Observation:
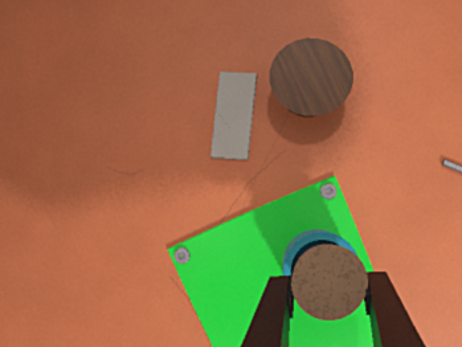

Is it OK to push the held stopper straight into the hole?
Yes. It's lined up and straight, so slide it straight in.
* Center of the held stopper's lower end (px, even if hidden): (323, 273)
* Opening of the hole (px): (321, 270)
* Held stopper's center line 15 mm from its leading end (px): (327, 279)
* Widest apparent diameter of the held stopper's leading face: 56 px
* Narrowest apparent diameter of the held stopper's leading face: 55 px
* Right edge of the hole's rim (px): (352, 270)
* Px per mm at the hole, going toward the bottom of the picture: 2.6
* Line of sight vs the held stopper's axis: 8.8°
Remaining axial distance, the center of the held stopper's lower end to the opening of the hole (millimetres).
Hard to tell from nearly end-on: about 0 to 13 mm. A look from the side would settle it.
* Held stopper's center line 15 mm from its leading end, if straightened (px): (327, 279)
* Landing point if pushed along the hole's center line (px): (321, 270)
